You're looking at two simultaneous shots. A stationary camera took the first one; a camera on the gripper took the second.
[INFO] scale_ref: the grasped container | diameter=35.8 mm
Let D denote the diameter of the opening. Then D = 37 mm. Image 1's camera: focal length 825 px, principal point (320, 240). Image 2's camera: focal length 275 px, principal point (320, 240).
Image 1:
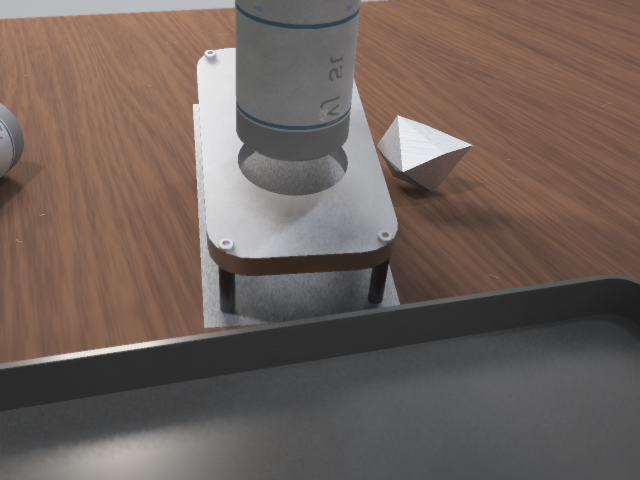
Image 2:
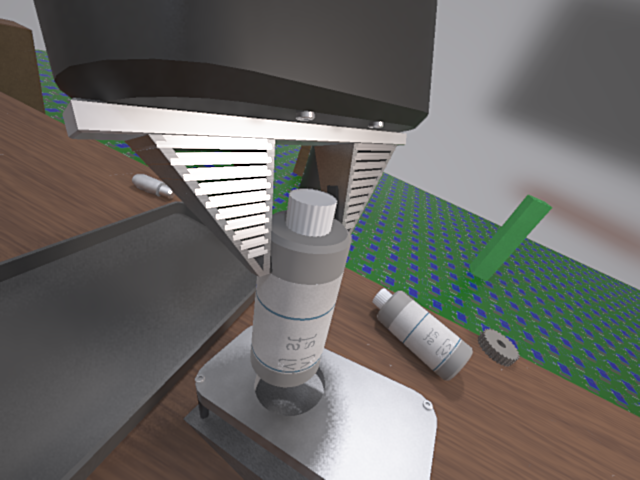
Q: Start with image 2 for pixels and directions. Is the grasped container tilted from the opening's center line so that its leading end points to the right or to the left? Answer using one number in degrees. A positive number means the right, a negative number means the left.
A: -5
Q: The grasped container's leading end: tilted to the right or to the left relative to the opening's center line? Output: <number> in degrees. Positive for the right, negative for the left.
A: -5
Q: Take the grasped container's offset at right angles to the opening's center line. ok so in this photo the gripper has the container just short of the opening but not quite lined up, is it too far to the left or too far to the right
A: too far to the left
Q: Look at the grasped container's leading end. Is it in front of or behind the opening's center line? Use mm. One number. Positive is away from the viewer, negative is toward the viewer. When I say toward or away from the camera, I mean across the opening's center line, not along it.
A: 3.5
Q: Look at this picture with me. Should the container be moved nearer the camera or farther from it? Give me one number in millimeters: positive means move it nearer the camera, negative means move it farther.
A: +3.5 mm
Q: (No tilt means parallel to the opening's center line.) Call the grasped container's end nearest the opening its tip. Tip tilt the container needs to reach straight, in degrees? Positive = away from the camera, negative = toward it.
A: -4°
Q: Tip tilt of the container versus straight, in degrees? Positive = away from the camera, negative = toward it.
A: +4°
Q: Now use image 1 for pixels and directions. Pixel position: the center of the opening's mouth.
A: (293, 159)
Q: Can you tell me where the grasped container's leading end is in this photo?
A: (292, 135)
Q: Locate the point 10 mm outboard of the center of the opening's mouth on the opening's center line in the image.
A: (294, 135)
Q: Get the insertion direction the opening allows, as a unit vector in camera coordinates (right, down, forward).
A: [-0.06, 0.72, 0.69]
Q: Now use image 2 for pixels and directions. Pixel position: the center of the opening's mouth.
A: (290, 381)
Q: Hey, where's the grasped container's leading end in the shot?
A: (285, 357)
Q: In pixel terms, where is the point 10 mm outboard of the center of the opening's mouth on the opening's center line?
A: (291, 367)
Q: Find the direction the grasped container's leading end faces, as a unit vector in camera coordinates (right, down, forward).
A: [-0.18, 0.87, 0.45]
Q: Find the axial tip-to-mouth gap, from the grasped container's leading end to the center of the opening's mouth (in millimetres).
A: 13.6 mm
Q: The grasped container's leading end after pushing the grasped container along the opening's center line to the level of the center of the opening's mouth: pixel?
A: (284, 375)
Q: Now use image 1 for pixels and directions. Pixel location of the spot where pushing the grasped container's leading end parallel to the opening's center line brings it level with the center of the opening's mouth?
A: (290, 168)
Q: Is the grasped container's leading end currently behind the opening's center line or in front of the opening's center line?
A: in front
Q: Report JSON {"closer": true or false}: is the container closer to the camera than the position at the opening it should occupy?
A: {"closer": true}
